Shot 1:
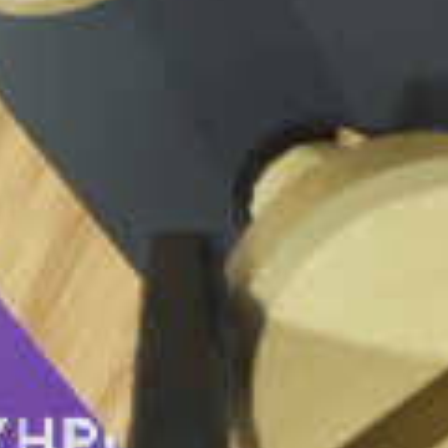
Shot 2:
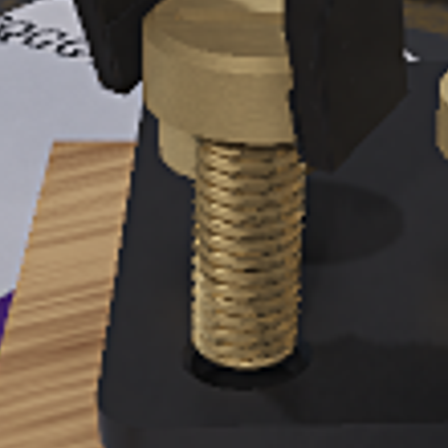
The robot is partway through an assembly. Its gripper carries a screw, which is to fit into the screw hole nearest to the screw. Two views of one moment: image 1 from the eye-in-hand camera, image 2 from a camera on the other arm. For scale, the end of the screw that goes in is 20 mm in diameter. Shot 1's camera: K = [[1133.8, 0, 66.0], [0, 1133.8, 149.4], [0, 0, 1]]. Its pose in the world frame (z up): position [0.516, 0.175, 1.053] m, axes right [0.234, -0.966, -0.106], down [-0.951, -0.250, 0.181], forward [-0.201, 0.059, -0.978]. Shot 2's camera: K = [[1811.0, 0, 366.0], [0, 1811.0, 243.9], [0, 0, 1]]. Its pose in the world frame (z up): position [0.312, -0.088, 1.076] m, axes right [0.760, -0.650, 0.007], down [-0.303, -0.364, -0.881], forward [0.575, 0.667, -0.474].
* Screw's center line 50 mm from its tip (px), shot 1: x=414, y=327
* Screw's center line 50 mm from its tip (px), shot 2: x=252, y=102
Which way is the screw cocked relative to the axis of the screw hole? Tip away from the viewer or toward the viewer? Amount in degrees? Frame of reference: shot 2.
Away, 1.7 degrees
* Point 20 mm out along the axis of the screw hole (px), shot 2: x=244, y=262
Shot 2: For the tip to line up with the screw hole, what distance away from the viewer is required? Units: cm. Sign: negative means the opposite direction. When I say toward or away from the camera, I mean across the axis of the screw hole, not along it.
0.02
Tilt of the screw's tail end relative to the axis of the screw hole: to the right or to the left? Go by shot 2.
Right
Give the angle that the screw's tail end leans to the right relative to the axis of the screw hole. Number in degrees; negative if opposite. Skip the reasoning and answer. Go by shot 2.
2.9
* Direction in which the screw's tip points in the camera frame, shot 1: [0.05, -0.17, 0.98]
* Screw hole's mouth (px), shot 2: x=246, y=354
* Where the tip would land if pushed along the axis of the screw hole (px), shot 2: x=245, y=355
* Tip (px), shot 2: x=244, y=342
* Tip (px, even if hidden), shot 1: x=323, y=209
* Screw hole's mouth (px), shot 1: x=321, y=202
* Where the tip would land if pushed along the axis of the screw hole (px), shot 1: x=320, y=204
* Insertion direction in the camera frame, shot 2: [-0.01, 0.88, 0.47]
